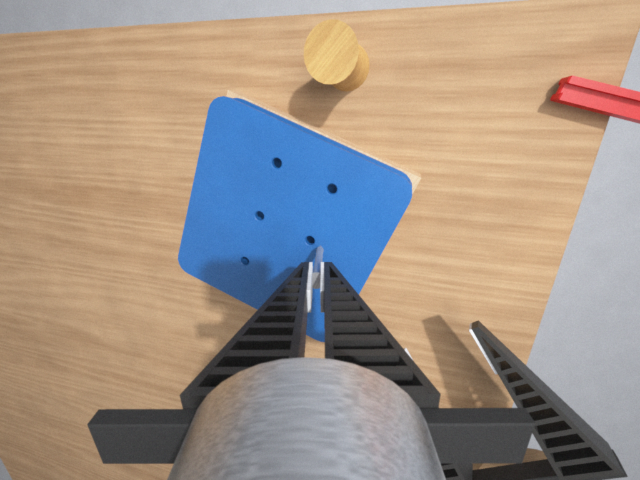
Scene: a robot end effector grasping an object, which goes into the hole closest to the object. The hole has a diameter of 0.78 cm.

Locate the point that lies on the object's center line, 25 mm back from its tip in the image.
(318, 259)
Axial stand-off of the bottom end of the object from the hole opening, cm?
0.80 cm
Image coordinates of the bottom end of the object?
(320, 245)
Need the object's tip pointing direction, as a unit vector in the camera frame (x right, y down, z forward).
[0.05, -0.37, 0.93]
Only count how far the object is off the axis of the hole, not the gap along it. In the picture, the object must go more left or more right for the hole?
More left
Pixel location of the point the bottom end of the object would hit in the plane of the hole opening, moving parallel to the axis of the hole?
(323, 242)
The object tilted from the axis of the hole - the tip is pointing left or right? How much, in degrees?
11.8° left
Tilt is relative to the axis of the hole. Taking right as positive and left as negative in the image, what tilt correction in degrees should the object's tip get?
11.8°
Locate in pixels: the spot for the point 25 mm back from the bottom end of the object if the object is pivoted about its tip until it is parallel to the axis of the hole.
(311, 259)
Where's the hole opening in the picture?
(309, 240)
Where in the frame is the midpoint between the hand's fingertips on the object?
(316, 271)
